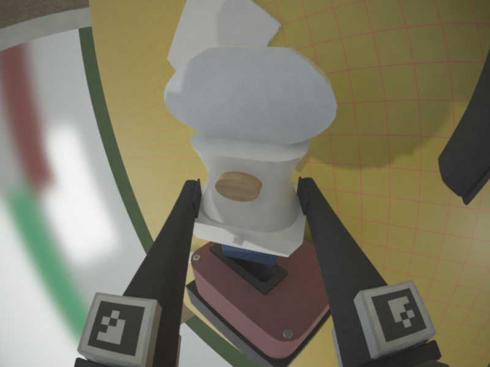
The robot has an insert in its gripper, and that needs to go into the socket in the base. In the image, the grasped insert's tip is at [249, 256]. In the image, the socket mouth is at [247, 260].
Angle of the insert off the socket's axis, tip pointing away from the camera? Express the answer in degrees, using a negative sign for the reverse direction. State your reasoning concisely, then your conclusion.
Tip at [249, 256]
50 mm back along its center line: [250, 179]
If it were straight, that would be at [252, 177]
The difference has a component of 2.6 px nearer to the camera
At about 1.29 px/mm, that's 2.6 / 1.29 = 2.0 mm
Its rear end leans asin(2.0 / 50) = 2° that way, so its tip points further from the camera
Final answer: 2

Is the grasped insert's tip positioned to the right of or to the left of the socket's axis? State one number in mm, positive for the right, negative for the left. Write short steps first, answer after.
Tip at [249, 256], socket at [247, 260]
Gap along the axis ≈ 0.9 mm
Pushed straight in, it lands at [249, 257]
Its miss has a component of 2.4 px to the right
Scale that way ≈ 1.86 px/mm
Offset = 2.4 / 1.86 = 1.3 mm
Final answer: 1.3

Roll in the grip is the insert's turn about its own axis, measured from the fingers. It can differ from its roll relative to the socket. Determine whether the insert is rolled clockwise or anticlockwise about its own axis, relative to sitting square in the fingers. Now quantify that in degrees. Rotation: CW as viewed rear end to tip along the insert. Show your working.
Across its tip, its midline runs from [225, 251] to [275, 261]
Square in the fingers, that would run from [223, 257] to [275, 255]
So it's rolled about 17° clockwise
Final answer: 17° clockwise

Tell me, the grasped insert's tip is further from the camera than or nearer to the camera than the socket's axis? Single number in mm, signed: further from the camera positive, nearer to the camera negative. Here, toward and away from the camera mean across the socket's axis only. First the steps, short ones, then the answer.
Tip at [249, 256], socket at [247, 260]
Gap along the axis ≈ 0.9 mm
Pushed straight in, it lands at [249, 257]
Its miss has a component of 2.5 px further from the camera
Scale that way ≈ 1.42 px/mm
Offset = 2.5 / 1.42 = 1.8 mm
Final answer: 1.8

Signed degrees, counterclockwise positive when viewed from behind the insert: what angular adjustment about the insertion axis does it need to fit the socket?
-29

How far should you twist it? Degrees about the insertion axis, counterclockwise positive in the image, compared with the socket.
-29

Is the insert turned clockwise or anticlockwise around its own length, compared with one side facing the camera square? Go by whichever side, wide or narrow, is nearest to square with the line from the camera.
Clockwise

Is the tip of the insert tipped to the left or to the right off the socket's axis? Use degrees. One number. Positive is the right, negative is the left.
1
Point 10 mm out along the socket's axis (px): [247, 247]
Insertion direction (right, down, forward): [-0.02, 0.83, 0.55]
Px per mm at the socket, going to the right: 1.9
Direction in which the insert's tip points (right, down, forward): [0.00, 0.81, 0.59]
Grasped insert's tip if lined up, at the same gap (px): [247, 259]
